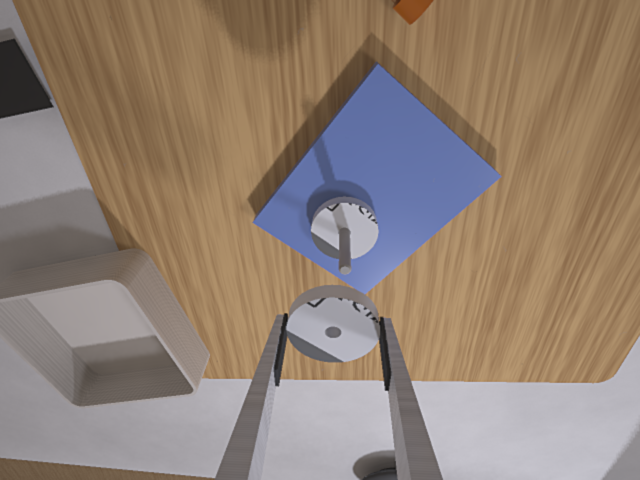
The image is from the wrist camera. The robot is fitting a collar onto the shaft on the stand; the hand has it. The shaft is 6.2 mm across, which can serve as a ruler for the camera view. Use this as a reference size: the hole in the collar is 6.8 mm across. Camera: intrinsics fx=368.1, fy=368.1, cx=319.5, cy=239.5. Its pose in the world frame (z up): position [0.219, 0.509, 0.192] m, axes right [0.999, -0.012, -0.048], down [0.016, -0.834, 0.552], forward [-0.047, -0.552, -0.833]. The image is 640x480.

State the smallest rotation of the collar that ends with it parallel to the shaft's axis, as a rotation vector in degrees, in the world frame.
[0, 0, 0]

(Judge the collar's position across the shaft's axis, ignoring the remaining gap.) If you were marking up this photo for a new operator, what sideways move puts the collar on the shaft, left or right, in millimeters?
Right, 5.1 mm

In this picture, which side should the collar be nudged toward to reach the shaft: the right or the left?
It should be nudged toward the right.

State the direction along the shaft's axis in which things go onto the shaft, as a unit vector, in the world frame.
[0.00, 0.00, -1.00]

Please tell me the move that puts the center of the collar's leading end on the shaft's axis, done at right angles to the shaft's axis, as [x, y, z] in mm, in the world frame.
[5.1, 2.1, 0.0]

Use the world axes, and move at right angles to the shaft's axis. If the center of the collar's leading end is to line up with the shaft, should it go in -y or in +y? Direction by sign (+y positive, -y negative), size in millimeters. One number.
2.1

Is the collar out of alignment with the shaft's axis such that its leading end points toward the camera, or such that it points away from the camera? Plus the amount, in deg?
0°

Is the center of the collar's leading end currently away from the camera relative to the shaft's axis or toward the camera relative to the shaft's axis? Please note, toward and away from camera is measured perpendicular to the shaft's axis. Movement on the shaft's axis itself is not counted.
Away
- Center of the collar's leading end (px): x=333, y=318
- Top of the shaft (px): x=345, y=270
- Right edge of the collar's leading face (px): x=378, y=319
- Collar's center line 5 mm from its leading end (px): x=333, y=327
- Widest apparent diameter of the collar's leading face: 90 px
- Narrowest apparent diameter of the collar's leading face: 64 px
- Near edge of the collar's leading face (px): x=333, y=284
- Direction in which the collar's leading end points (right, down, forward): [0.05, -0.56, 0.83]
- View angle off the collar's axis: 46°
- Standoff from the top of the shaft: 30.2 mm
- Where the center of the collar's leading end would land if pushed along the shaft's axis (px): x=334, y=273
